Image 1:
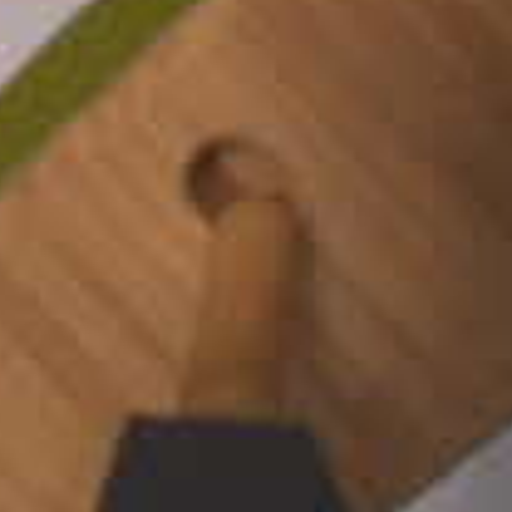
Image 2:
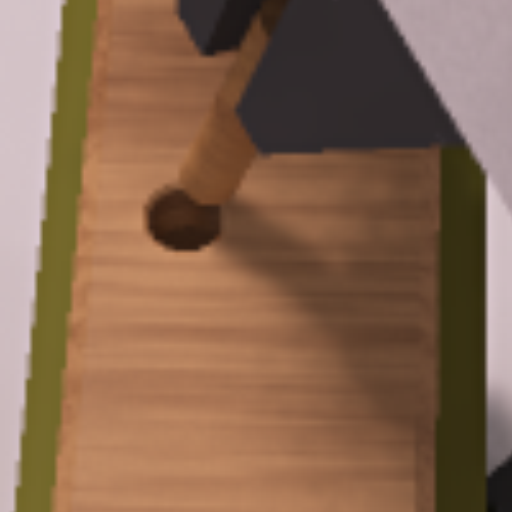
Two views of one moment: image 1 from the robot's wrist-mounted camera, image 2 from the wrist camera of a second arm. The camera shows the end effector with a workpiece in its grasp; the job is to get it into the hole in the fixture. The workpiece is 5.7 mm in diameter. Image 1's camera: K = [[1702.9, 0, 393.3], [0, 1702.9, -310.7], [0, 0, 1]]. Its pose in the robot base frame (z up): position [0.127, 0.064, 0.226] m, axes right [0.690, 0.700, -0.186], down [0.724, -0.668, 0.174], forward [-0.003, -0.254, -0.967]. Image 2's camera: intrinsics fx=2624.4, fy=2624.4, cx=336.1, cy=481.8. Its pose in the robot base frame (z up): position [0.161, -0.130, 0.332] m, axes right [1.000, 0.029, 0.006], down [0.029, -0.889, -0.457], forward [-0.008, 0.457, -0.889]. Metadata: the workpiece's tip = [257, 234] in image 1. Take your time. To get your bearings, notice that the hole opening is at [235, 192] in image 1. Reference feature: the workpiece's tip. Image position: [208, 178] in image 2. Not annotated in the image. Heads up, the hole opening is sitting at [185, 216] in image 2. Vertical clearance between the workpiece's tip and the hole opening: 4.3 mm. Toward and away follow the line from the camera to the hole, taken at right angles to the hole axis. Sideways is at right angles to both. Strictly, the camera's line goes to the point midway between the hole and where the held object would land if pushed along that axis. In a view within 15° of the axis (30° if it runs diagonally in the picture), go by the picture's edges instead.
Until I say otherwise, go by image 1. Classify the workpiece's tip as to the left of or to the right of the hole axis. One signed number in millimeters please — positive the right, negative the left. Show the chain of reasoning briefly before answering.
Tip at [257, 234], hole at [235, 192]
Gap along the axis ≈ 4.3 mm
Pushed straight in, it lands at [274, 202]
Its miss has a component of 39.7 px to the right
Scale that way ≈ 15.02 px/mm
Offset = 39.7 / 15.02 = 2.6 mm
So: 2.6
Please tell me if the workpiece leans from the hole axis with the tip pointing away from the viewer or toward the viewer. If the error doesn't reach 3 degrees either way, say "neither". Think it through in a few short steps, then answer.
Tip at [257, 234]
10 mm back along its center line: [237, 355]
If it were straight, that would be at [212, 316]
The difference has a component of 24.7 px away from the viewer
At about 14.95 px/mm, that's 24.7 / 14.95 = 1.7 mm
Its rear end leans asin(1.7 / 10) = 10° that way, so its tip points toward the viewer
So: toward
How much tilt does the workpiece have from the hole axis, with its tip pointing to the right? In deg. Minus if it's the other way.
-14
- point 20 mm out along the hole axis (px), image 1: [135, 357]
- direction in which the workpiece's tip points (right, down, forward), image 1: [0.04, -0.43, 0.90]
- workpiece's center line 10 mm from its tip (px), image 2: [235, 127]
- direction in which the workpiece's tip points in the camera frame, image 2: [-0.29, 0.35, 0.89]
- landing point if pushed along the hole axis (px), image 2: [210, 203]
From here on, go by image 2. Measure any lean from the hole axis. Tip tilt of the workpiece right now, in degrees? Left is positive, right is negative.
+16°
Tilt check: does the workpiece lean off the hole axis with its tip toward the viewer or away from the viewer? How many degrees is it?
away, 7 degrees
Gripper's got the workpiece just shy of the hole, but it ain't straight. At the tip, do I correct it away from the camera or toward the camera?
Toward
